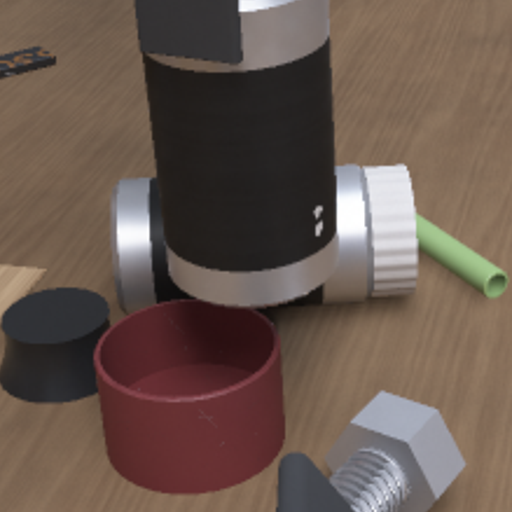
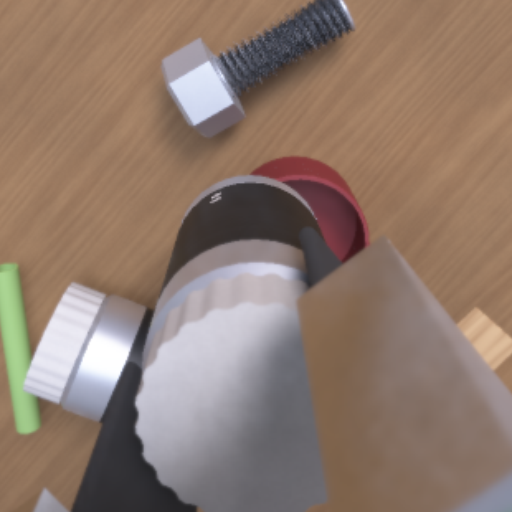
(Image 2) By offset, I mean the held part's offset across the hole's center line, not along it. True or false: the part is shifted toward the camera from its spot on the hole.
True

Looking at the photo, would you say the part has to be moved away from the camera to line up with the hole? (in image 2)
Yes

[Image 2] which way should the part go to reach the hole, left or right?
right

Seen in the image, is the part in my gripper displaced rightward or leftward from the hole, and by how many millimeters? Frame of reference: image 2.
Leftward, 14.4 mm

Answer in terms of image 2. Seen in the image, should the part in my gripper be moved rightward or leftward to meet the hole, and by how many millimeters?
Rightward, 14.4 mm

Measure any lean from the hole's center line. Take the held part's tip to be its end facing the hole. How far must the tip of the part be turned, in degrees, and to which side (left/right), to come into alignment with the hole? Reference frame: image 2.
1.6 degrees, right
